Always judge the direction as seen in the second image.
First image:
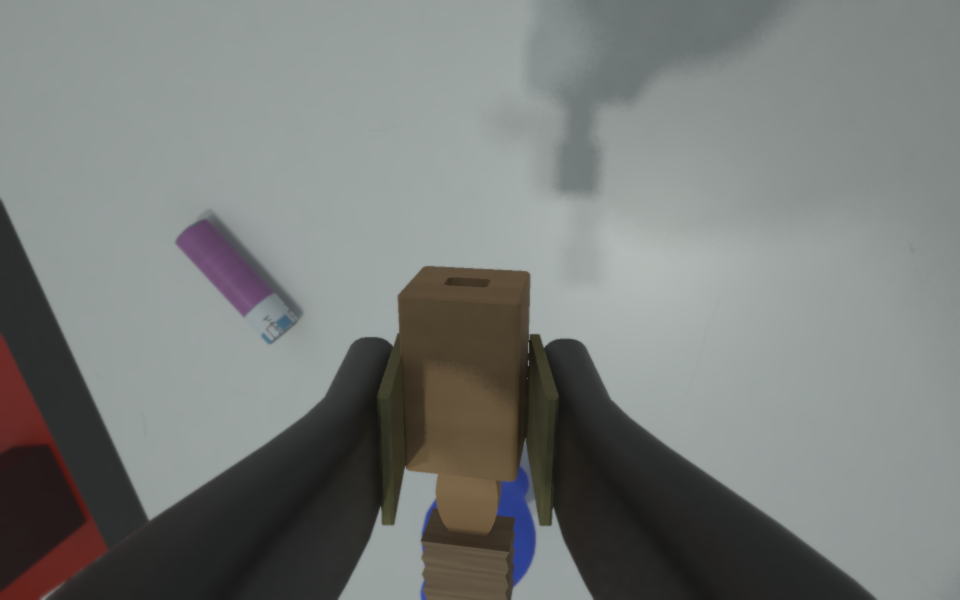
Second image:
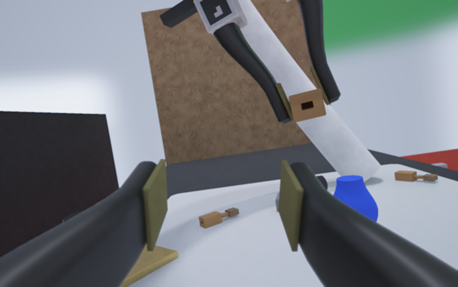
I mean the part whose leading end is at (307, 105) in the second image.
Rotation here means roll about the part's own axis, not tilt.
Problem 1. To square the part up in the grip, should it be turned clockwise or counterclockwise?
counterclockwise
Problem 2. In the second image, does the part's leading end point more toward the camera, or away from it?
toward
